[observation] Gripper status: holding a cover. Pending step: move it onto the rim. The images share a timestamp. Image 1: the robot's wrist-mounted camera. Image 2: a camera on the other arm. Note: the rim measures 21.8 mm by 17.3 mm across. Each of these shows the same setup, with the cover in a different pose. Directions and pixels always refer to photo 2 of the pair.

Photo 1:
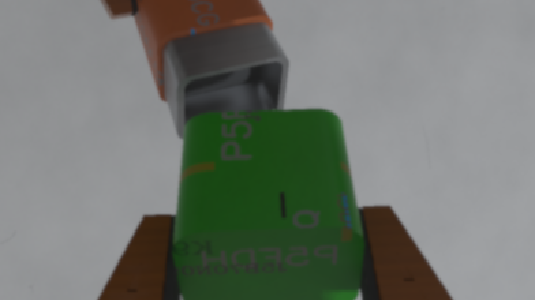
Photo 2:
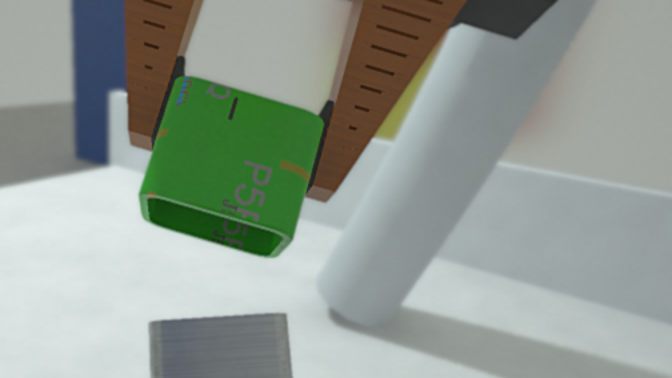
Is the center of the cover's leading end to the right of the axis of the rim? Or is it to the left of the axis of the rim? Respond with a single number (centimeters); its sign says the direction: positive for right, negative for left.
0.01

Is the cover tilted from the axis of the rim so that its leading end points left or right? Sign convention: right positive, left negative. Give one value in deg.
-19

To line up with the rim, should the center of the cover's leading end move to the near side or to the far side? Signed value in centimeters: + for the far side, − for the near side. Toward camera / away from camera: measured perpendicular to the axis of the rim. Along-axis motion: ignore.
0.34

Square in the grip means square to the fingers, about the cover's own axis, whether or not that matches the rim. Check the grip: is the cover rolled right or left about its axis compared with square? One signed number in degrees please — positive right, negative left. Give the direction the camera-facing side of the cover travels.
0

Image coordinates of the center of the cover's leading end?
(212, 229)

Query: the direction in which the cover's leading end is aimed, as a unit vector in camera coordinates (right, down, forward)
[-0.27, 0.94, -0.21]

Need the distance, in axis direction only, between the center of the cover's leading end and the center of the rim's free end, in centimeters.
1.54

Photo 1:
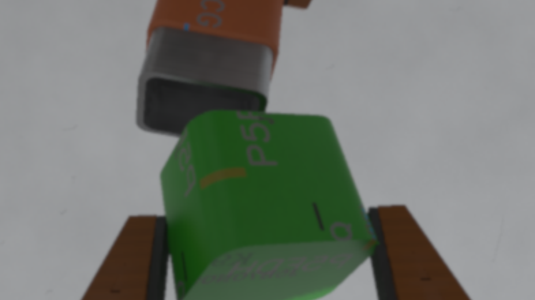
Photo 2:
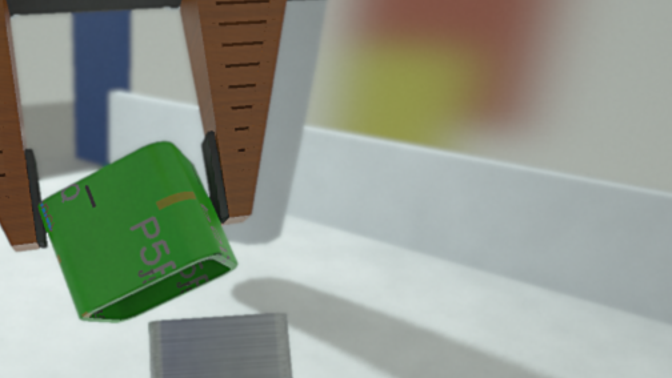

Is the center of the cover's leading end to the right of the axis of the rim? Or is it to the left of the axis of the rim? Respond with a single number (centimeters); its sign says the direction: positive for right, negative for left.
-0.87

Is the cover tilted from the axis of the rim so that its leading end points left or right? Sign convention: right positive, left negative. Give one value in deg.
19

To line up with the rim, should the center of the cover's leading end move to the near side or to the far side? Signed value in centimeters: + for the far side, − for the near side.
0.02

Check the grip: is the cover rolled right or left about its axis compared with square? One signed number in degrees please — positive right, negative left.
-26

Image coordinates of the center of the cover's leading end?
(163, 292)

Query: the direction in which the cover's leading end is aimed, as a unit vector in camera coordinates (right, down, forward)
[0.39, 0.89, -0.23]

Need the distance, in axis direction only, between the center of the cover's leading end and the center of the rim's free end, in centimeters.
0.58
